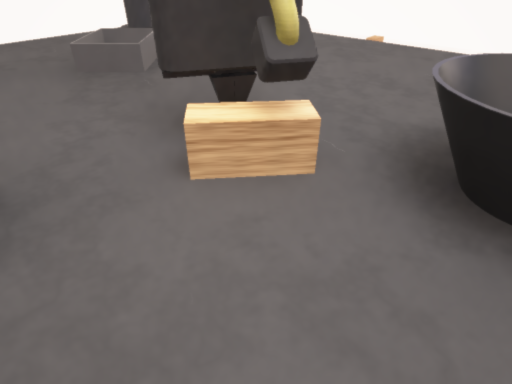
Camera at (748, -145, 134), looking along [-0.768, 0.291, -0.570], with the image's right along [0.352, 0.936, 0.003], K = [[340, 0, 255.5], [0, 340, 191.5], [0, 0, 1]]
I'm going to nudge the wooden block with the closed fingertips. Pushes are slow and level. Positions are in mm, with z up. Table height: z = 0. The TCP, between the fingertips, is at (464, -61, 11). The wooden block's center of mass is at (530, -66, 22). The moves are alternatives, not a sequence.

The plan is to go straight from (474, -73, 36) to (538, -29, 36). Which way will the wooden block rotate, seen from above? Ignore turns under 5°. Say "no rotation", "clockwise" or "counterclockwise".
clockwise

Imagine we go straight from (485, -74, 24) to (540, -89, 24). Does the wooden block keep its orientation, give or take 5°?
No

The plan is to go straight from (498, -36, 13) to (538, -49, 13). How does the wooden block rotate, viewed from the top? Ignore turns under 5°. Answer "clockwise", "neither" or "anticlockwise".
clockwise

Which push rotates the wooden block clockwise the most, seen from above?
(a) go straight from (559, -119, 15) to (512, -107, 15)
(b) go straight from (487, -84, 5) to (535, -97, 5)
(a)

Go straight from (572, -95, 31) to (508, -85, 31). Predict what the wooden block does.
It slides, and turns clockwise by about 40° (seen from above).

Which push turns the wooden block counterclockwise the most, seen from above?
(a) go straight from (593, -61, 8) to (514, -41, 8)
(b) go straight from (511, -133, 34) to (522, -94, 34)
(a)
